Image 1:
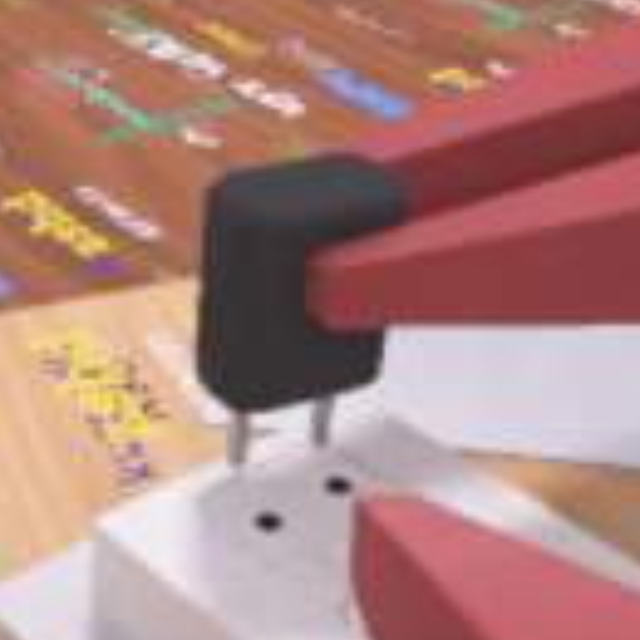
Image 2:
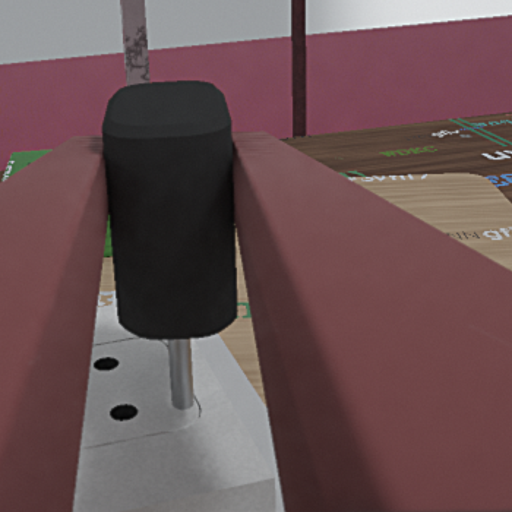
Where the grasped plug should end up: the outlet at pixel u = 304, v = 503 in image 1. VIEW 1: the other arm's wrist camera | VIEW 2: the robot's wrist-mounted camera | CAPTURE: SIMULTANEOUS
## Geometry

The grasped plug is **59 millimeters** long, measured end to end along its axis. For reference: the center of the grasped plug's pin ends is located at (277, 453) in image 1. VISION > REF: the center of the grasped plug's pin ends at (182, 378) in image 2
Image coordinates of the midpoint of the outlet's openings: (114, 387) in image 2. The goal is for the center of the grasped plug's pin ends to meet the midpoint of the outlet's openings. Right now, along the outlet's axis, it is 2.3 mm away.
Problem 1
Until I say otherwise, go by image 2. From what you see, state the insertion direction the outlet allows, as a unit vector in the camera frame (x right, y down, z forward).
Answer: [0.07, 0.95, 0.31]

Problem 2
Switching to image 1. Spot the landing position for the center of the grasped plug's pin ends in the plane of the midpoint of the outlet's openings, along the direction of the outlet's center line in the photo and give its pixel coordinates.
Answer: (276, 462)

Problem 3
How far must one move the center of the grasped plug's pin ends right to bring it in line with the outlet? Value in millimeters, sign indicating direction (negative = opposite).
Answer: 7

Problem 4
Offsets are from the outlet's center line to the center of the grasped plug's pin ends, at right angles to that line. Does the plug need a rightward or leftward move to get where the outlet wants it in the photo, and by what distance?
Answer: Rightward, 7 mm

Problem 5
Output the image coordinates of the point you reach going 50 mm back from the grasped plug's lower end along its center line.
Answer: (303, 228)

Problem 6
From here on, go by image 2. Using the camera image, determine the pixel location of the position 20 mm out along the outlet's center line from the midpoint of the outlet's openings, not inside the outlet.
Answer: (106, 301)

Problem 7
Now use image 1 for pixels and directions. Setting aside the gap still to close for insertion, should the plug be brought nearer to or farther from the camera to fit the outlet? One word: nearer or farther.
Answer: nearer

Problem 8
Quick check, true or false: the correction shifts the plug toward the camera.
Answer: True

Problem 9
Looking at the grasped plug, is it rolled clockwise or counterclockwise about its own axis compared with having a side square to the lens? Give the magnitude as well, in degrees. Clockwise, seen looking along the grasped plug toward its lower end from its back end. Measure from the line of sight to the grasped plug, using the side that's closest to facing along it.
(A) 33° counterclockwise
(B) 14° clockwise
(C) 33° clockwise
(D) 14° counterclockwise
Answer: A

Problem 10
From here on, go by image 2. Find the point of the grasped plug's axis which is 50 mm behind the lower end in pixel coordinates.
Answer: (168, 146)

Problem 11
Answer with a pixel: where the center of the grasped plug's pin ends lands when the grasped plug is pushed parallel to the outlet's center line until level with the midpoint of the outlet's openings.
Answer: (182, 388)

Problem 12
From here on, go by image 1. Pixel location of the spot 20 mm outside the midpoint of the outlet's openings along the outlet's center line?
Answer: (315, 420)

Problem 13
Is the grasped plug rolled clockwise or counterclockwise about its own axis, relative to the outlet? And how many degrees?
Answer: clockwise, 14°

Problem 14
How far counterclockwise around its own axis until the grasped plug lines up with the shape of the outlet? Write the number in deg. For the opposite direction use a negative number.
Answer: 14

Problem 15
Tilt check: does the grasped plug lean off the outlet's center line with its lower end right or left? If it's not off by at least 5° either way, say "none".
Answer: none
